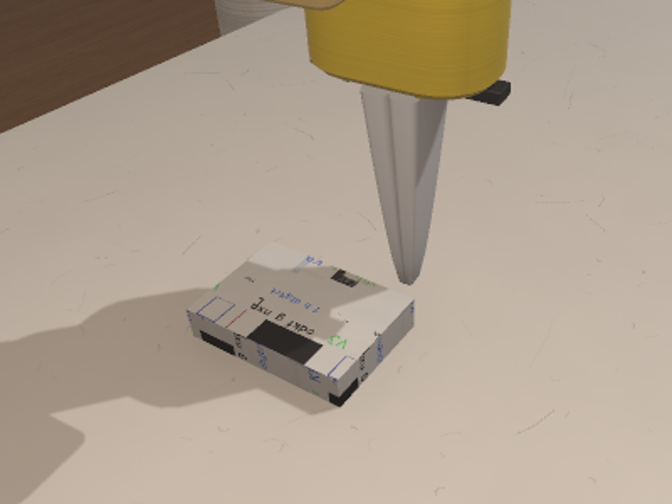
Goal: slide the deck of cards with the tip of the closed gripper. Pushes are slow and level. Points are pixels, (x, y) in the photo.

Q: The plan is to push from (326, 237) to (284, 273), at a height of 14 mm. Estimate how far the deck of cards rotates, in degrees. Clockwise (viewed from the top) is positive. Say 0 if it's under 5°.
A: -15
